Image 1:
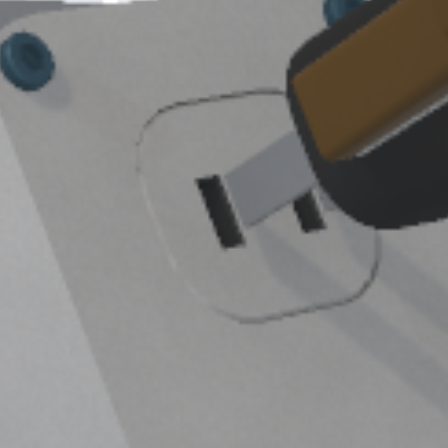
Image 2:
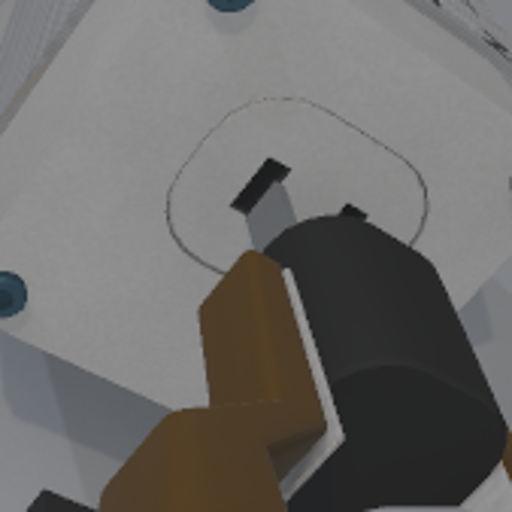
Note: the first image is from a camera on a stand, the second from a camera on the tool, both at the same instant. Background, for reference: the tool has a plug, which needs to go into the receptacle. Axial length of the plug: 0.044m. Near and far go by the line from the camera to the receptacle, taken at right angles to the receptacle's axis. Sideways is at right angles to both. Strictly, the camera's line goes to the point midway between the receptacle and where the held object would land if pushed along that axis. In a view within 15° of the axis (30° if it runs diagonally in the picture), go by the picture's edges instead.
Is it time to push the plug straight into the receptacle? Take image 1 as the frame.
Yes. It's lined up and straight, so push it straight in.
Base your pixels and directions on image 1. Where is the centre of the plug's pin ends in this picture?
(277, 194)
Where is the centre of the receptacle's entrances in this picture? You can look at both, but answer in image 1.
(261, 204)
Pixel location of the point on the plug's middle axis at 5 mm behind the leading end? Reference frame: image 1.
(305, 176)
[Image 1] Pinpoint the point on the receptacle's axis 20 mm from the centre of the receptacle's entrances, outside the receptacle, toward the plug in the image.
(374, 132)
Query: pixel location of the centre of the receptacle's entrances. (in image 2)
(299, 210)
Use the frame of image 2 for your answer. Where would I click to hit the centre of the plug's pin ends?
(304, 223)
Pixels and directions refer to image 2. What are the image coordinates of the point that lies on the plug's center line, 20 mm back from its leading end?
(337, 318)
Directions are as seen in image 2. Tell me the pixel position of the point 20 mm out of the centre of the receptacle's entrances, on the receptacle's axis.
(332, 303)
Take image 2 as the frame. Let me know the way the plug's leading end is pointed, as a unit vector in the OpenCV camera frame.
[-0.12, -0.64, 0.76]
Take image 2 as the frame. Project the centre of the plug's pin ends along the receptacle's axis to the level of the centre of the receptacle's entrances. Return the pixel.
(300, 210)
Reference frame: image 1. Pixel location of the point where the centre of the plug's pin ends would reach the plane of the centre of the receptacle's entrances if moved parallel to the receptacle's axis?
(262, 204)
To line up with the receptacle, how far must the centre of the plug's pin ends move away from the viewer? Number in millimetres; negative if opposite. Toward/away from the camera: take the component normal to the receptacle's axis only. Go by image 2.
0
